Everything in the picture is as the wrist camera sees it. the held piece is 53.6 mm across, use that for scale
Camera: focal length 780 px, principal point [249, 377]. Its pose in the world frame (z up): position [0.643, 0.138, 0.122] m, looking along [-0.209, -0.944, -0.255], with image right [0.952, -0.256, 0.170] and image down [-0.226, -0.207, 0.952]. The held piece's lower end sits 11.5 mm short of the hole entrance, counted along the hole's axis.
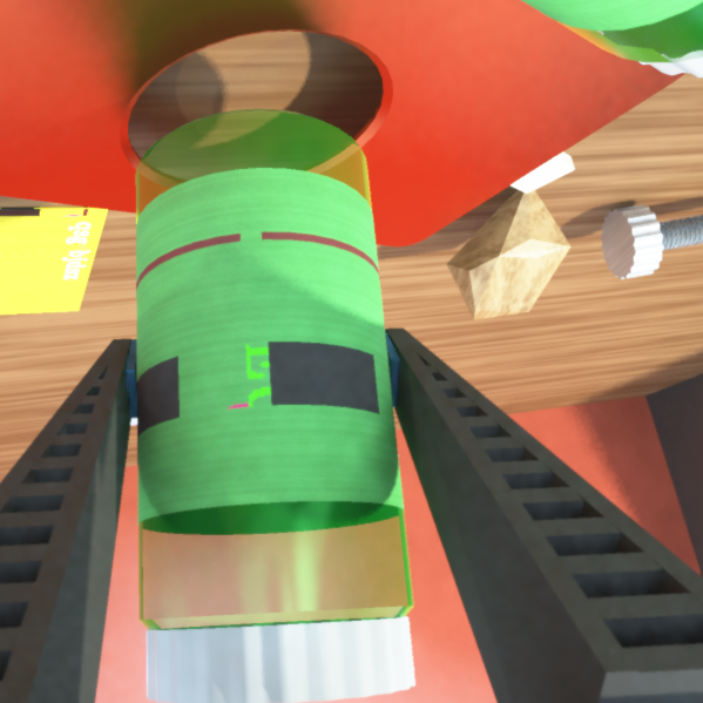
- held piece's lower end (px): [251, 174]
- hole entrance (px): [257, 126]
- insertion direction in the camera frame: [-0.17, -0.95, 0.26]
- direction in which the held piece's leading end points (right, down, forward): [-0.05, -0.96, 0.29]
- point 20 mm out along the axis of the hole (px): [272, 201]
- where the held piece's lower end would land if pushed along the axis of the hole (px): [242, 131]
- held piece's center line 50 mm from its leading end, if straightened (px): [290, 378]
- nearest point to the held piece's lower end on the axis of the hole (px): [265, 169]
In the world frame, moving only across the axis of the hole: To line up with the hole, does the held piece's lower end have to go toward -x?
no
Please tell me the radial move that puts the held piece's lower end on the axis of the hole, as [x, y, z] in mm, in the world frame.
[3.7, 0.5, 0.0]
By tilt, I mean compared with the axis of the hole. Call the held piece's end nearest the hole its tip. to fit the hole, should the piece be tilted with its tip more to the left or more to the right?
left
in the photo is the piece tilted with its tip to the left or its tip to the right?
right
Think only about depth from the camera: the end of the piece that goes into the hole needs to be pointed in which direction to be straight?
Toward the camera
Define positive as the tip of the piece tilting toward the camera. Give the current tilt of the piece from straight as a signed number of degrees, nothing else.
-3
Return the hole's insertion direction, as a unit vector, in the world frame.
[0.00, 0.00, -1.00]
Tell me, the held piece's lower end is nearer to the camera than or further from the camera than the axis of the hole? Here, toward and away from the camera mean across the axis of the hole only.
further
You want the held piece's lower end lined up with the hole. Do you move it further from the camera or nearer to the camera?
nearer
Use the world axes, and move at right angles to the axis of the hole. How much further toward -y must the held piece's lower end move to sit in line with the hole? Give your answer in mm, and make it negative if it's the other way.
-0.5
